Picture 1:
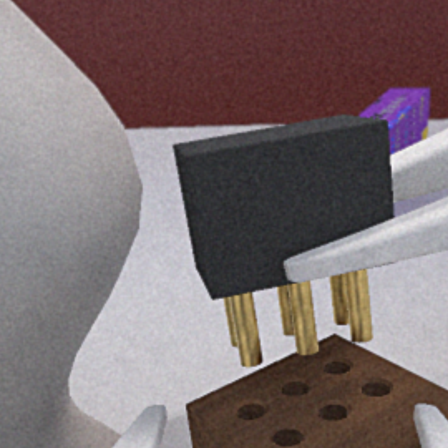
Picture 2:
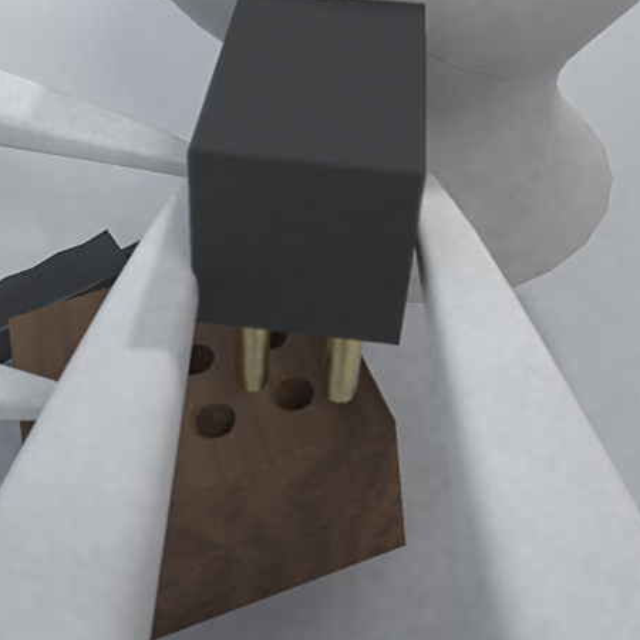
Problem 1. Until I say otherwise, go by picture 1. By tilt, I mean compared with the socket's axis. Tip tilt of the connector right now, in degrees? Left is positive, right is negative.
-4°

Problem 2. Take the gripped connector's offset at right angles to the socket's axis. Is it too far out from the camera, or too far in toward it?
Too far out from the camera, 12 mm.

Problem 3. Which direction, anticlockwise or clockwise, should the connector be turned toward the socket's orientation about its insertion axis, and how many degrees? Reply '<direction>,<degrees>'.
anticlockwise,25

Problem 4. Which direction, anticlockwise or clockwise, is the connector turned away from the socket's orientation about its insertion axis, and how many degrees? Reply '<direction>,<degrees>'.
clockwise,25

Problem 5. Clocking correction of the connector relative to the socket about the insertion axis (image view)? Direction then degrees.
CCW 25 deg

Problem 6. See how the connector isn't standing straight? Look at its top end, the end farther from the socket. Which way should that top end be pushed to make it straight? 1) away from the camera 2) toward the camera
2

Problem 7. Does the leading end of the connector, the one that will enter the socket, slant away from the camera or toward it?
toward

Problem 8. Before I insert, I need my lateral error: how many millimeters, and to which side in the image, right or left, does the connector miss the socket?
2 mm, left

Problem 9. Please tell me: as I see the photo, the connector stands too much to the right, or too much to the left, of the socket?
Too much to the left

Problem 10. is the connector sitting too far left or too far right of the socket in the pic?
too far left

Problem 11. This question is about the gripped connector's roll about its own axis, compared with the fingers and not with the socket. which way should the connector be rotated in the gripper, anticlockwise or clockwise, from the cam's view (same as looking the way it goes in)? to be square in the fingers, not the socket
anticlockwise

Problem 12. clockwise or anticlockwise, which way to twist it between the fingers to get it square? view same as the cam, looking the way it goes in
anticlockwise

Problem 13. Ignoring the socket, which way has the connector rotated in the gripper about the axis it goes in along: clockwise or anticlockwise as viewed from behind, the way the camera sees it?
clockwise
